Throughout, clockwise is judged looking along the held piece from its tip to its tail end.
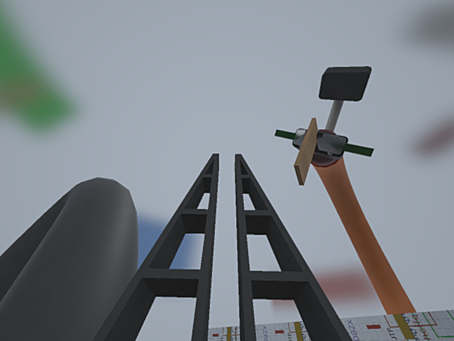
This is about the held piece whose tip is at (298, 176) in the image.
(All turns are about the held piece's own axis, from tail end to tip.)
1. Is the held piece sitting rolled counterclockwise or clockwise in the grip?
counterclockwise
